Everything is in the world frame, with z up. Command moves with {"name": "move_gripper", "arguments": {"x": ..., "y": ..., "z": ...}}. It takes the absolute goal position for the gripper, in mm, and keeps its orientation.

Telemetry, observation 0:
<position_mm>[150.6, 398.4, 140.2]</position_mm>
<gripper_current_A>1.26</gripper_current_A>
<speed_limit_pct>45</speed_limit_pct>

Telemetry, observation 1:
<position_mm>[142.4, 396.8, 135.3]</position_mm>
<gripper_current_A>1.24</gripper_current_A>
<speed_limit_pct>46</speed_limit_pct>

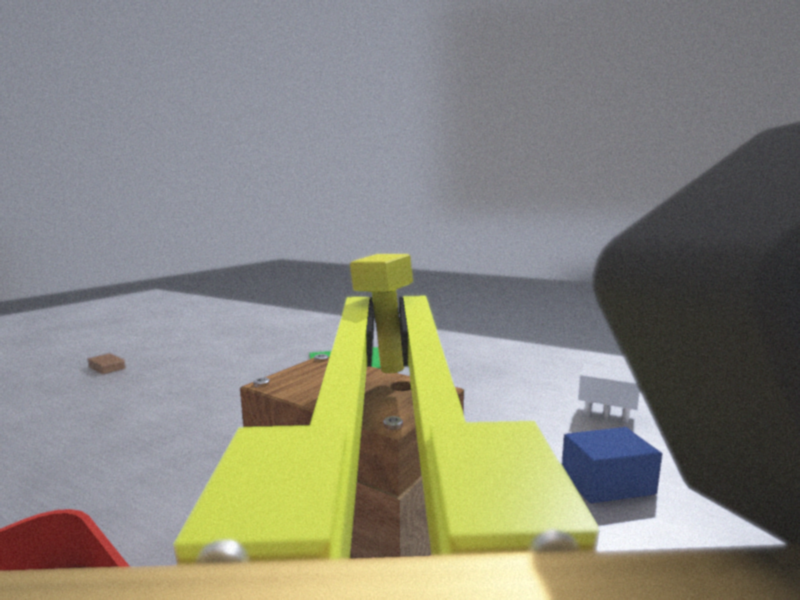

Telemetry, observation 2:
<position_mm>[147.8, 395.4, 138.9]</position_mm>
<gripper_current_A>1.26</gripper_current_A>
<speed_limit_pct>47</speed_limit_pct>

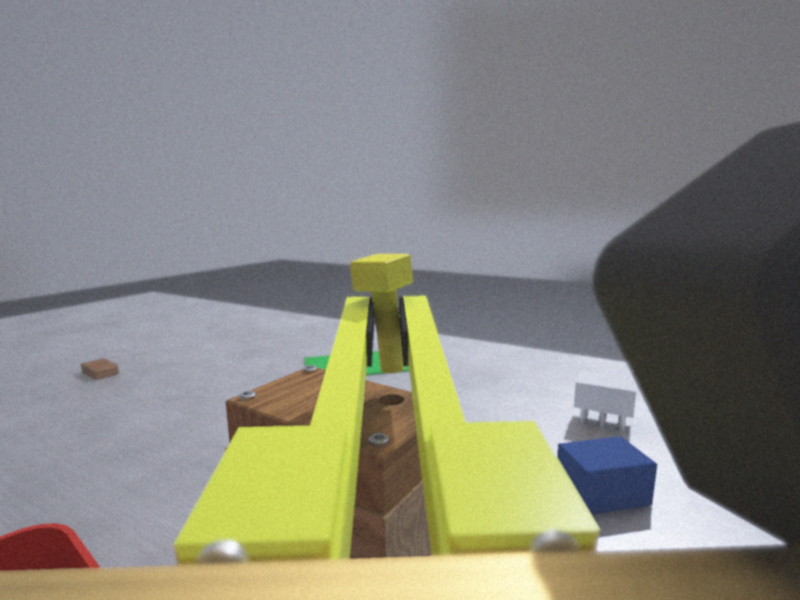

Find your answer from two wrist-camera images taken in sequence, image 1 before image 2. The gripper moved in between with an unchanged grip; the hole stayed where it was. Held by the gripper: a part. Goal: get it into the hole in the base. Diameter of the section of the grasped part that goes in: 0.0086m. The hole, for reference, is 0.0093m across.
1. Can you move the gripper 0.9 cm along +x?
{"name": "move_gripper", "arguments": {"x": 156.8, "y": 395.4, "z": 138.9}}
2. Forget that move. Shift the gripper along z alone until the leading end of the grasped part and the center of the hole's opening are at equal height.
{"name": "move_gripper", "arguments": {"x": 147.8, "y": 395.4, "z": 129.1}}
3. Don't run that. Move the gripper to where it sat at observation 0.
{"name": "move_gripper", "arguments": {"x": 150.6, "y": 398.4, "z": 140.2}}
